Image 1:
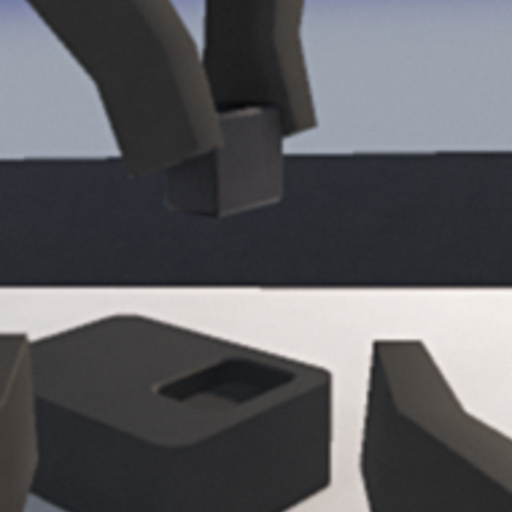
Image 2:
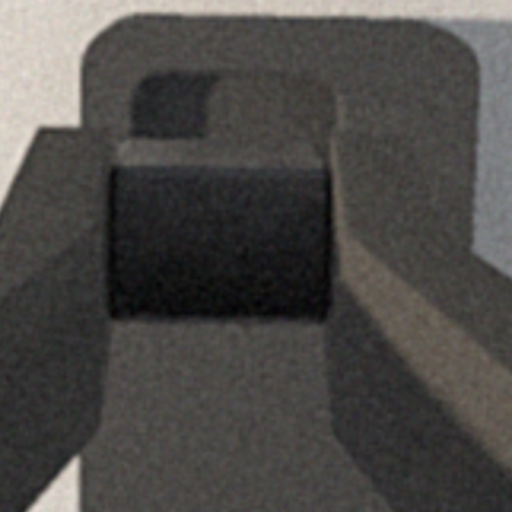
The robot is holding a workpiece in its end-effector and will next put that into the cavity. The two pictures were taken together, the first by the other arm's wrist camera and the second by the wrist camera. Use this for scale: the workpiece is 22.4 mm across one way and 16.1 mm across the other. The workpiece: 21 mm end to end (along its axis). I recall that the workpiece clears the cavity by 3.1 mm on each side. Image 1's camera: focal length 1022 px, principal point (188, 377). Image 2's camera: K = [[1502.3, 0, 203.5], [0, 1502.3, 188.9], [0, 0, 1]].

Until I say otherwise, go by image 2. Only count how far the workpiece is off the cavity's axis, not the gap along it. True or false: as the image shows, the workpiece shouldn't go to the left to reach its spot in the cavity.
True
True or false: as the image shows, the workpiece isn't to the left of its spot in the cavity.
False
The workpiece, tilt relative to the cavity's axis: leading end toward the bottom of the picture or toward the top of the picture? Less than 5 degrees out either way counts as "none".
none
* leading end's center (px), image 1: (225, 204)
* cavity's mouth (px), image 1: (224, 382)
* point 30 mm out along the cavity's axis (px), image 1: (220, 257)
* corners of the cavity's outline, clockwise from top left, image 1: (147, 388), (231, 355), (300, 375), (216, 413)
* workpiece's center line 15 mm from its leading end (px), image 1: (223, 136)
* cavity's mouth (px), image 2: (235, 154)
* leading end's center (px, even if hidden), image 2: (218, 210)
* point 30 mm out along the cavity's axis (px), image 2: (238, 190)
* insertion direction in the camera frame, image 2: [0.01, -0.17, 0.99]
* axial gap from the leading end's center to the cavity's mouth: 42 mm
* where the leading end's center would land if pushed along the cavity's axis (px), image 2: (218, 157)
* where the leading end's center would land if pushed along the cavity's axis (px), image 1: (230, 378)
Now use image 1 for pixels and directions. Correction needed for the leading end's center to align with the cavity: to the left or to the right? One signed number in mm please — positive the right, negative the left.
-1
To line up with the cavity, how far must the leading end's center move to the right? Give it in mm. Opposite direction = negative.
-1
